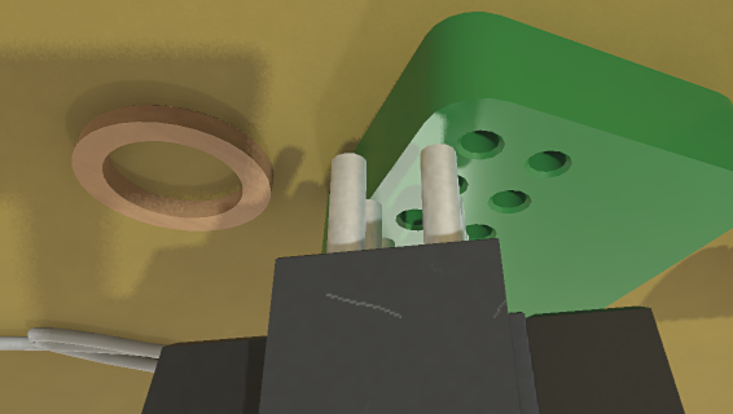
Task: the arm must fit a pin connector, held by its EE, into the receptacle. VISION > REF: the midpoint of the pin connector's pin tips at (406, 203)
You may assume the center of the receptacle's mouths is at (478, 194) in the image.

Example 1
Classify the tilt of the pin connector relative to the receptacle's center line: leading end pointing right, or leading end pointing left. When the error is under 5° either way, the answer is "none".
none

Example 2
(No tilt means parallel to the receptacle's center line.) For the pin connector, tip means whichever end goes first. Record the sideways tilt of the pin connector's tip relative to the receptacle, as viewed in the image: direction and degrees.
Left, 2°

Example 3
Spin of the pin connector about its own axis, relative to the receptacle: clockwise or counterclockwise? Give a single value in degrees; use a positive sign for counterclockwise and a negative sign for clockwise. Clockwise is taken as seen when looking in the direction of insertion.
+31

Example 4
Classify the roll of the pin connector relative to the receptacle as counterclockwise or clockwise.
Counterclockwise

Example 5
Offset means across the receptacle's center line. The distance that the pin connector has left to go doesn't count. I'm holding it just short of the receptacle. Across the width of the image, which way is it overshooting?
To the left.

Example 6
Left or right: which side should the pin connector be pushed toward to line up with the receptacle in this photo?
right

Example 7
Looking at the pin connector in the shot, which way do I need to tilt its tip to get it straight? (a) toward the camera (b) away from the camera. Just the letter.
b

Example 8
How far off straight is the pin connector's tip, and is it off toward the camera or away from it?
2°, toward the camera

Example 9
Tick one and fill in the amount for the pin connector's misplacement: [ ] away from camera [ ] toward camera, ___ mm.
Toward camera, 10.4 mm

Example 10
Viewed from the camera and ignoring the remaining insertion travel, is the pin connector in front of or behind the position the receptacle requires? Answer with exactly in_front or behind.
in_front
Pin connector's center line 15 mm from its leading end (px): (408, 301)
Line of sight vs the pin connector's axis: 60°
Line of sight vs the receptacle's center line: 57°

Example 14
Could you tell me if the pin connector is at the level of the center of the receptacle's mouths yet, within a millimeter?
No
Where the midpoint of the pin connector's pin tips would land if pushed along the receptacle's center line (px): (407, 158)
